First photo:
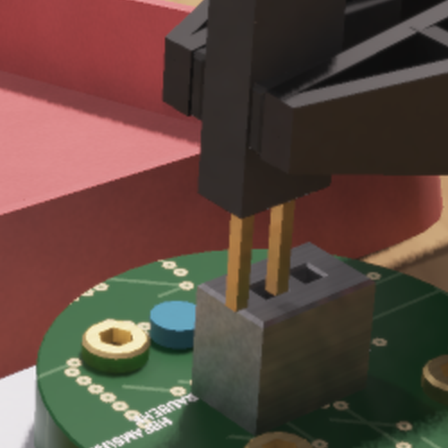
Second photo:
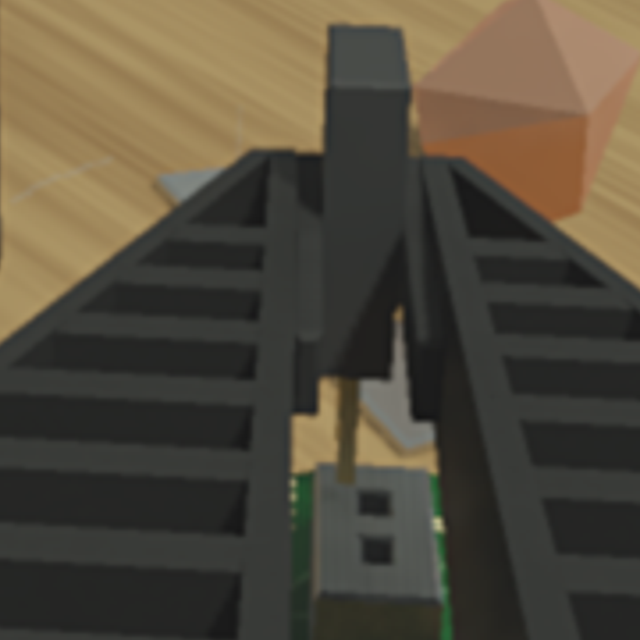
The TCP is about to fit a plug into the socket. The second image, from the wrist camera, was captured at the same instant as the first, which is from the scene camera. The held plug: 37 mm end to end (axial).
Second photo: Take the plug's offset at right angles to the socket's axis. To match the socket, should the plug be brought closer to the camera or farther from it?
Closer

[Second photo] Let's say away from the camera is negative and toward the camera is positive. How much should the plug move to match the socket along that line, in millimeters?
+6.0 mm

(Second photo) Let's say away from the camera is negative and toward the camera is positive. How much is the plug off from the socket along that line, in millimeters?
-6.0 mm

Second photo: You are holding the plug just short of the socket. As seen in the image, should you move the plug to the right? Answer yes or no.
Yes
